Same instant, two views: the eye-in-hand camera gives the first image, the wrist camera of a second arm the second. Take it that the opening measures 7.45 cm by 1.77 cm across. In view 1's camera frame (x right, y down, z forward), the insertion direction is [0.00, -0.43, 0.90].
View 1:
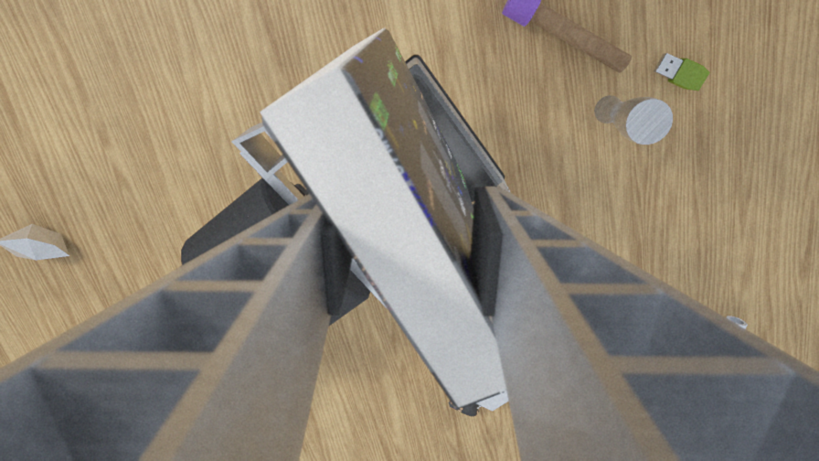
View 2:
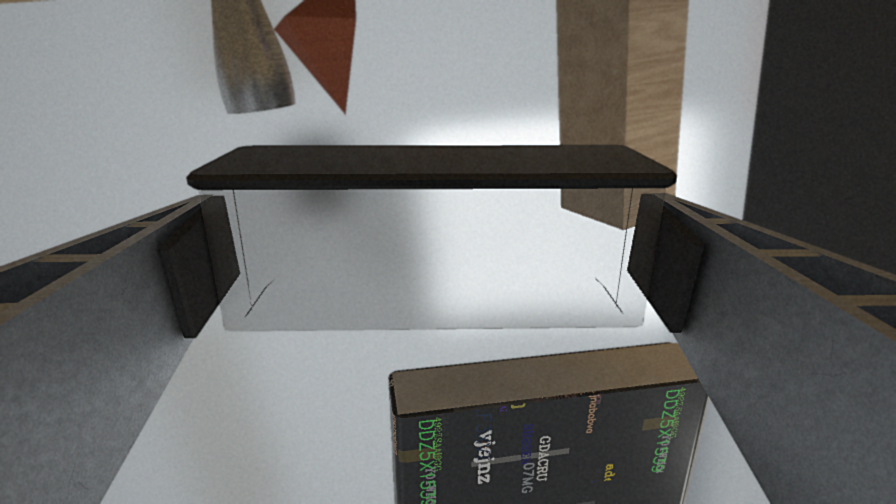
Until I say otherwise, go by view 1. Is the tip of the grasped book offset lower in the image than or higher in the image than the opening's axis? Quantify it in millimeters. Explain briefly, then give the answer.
Tip at (412, 117), opening at (446, 149)
Gap along the axis ≈ 18.8 mm
Pushed straight in, it lands at (412, 108)
Its miss has a component of 41.2 px up in the image
Scale that way ≈ 2.07 px/mm
Offset = 41.2 / 2.07 = 19.9 mm
Answer: higher, 19.9 mm

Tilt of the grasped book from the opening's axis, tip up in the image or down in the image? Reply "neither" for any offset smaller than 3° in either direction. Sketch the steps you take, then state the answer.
Tip at (412, 117)
50 mm back along its center line: (411, 149)
If it were straight, that would be at (412, 149)
The difference has a component of 0.3 px down in the image
At about 2.89 px/mm, that's 0.3 / 2.89 = 0.1 mm
Its tail end leans asin(0.1 / 50) = 0° that way
Answer: neither

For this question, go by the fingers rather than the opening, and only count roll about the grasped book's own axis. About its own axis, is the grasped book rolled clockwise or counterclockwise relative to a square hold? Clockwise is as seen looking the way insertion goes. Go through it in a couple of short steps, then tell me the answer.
Across its tip, its midline runs from (395, 126) to (429, 108)
Square in the fingers, that would run from (392, 117) to (431, 117)
So it's rolled about 29° counterclockwise
Answer: counterclockwise

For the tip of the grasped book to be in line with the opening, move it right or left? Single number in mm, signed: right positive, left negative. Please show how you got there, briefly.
Tip at (412, 117), opening at (446, 149)
Gap along the axis ≈ 18.8 mm
Pushed straight in, it lands at (412, 108)
Its miss has a component of 35.7 px left
Scale that way ≈ 2.08 px/mm
Offset = 35.7 / 2.08 = 17.2 mm
Answer: 17.2

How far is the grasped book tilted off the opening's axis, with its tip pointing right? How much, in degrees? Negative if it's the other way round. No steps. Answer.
0

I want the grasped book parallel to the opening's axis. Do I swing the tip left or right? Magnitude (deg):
0°

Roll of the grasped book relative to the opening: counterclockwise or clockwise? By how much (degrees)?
clockwise, 9°

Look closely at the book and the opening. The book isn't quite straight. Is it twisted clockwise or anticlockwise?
clockwise
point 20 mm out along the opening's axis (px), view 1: (449, 162)
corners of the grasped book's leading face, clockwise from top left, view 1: (351, 47), (386, 26), (465, 179), (433, 195)
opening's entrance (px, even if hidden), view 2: (435, 299)
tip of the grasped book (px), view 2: (550, 374)
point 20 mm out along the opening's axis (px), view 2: (436, 376)
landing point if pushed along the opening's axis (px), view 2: (557, 301)
